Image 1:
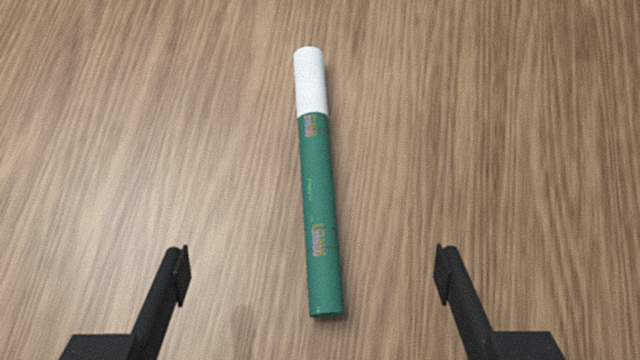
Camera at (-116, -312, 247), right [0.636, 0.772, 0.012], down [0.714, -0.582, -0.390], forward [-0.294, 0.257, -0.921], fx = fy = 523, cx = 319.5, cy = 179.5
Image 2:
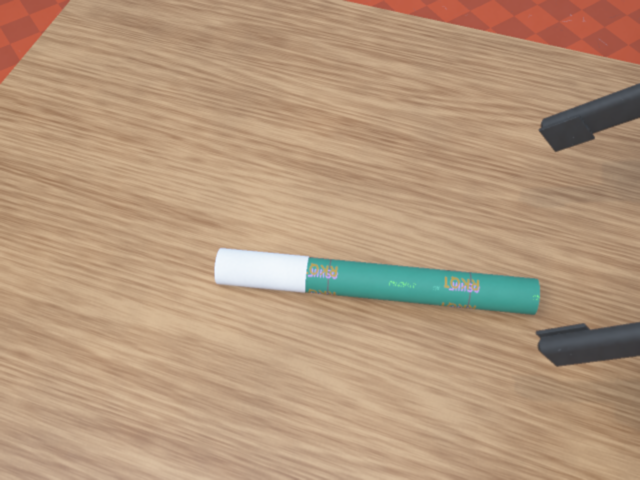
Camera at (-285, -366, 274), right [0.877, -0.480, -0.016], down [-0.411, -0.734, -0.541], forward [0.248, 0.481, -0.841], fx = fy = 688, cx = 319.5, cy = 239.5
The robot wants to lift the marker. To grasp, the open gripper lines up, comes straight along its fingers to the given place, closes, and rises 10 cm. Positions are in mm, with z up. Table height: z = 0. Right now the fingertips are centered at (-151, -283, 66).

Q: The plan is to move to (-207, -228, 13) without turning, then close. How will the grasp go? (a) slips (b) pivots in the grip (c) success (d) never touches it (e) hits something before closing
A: c

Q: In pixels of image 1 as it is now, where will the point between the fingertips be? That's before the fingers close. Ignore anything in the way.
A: (326, 134)
